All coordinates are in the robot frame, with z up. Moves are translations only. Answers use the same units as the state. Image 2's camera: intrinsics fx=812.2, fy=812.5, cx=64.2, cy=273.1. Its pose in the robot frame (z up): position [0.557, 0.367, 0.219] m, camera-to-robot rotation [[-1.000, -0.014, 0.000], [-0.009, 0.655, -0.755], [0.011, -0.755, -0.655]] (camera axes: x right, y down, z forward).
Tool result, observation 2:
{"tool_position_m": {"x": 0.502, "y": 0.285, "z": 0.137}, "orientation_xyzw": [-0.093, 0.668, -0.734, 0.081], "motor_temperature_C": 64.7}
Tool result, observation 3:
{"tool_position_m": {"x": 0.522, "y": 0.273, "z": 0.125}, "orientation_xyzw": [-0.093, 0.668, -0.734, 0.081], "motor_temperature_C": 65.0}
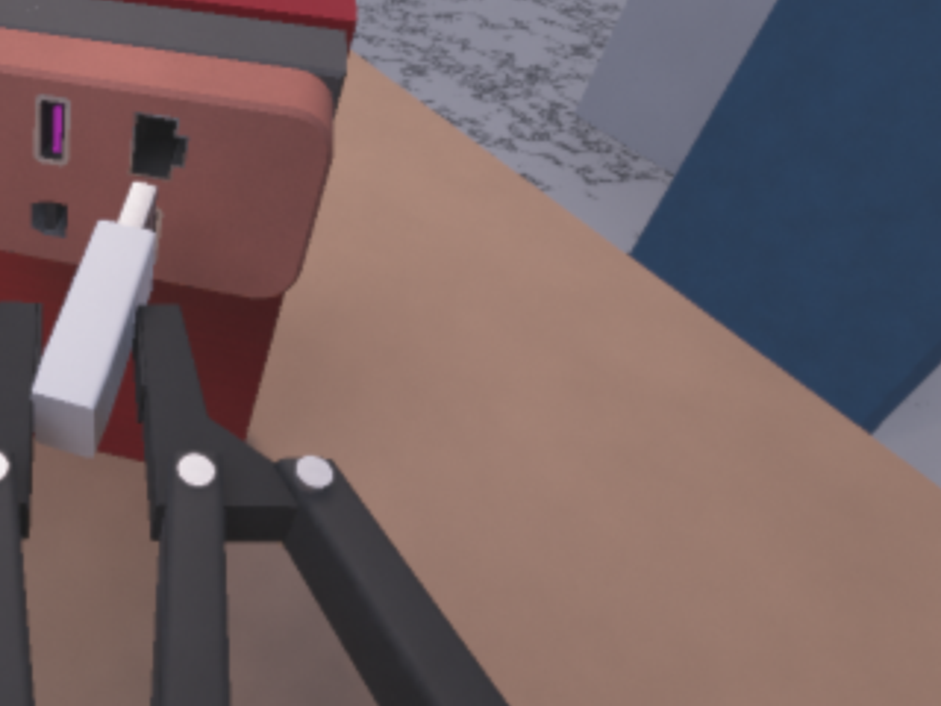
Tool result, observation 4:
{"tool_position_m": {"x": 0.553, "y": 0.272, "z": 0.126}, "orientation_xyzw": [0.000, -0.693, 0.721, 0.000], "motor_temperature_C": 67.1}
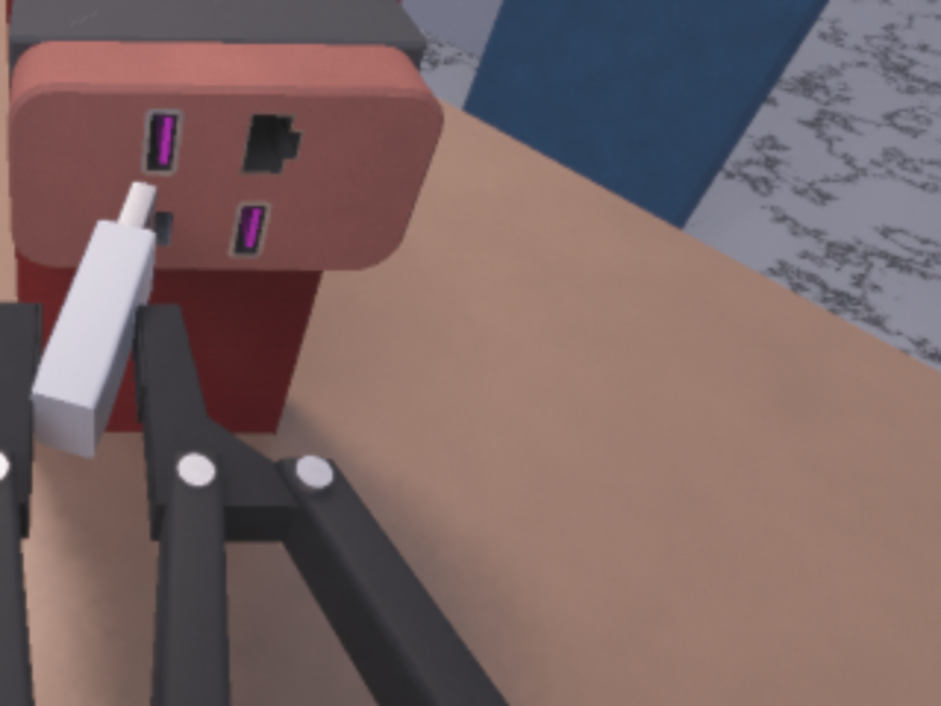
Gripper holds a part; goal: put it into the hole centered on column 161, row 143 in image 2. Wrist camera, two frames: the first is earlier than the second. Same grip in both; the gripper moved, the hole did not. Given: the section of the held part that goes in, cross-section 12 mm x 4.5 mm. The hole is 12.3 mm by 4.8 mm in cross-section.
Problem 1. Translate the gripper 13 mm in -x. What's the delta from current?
{"x": -0.013, "y": 0.000, "z": 0.000}
